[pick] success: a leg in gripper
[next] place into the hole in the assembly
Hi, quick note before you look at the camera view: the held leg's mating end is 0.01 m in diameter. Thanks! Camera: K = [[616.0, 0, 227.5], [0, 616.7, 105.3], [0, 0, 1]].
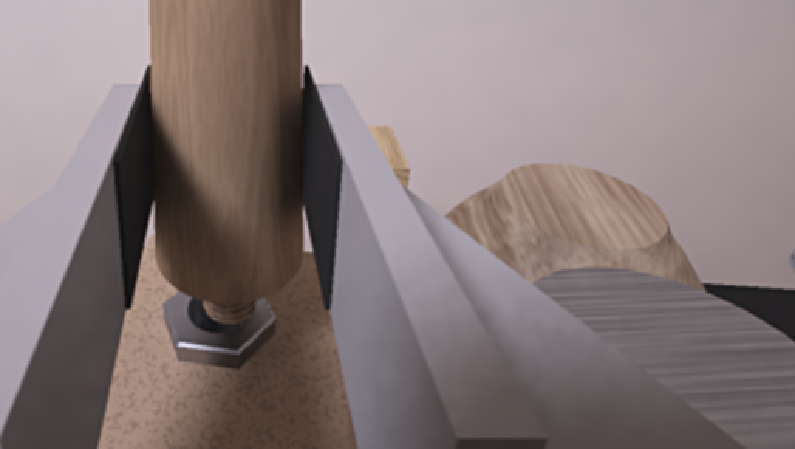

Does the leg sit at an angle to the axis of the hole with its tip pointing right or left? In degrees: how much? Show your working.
Tip at (230, 303)
50 mm back along its center line: (226, 54)
If it were straight, that would be at (228, 46)
The difference has a component of 2.7 px left
At about 6.9 px/mm, that's 2.7 / 6.9 = 0.4 mm
Its tail end leans asin(0.4 / 50) = 0° that way
Answer: 0°
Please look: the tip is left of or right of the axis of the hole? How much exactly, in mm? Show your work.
Tip at (230, 303), hole at (218, 309)
Gap along the axis ≈ 0.4 mm
Pushed straight in, it lands at (230, 305)
Its miss has a component of 11.8 px right
Scale that way ≈ 5.48 px/mm
Offset = 11.8 / 5.48 = 2.2 mm
Answer: 2.2 mm right
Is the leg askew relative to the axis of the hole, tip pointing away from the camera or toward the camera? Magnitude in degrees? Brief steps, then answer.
Tip at (230, 303)
50 mm back along its center line: (226, 54)
If it were straight, that would be at (228, 46)
The difference has a component of 7.6 px toward the camera
At about 2.5 px/mm, that's 7.6 / 2.5 = 3.0 mm
Its tail end leans asin(3.0 / 50) = 3° that way, so its tip points away from the camera
Answer: 3° away
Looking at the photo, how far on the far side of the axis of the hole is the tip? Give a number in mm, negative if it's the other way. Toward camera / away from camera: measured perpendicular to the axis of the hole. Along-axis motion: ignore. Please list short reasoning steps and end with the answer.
Tip at (230, 303), hole at (218, 309)
Gap along the axis ≈ 0.4 mm
Pushed straight in, it lands at (230, 305)
Its miss has a component of 3.4 px away from the camera
Scale that way ≈ 4.03 px/mm
Offset = 3.4 / 4.03 = 0.8 mm
Answer: +0.8
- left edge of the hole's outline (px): (187, 309)
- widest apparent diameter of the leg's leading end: 52 px
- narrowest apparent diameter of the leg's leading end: 40 px
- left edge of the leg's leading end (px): (204, 304)
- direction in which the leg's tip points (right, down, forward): [0.01, 0.87, 0.50]
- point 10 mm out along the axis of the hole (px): (217, 266)
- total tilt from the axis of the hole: 4°
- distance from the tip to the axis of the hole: 2.3 mm
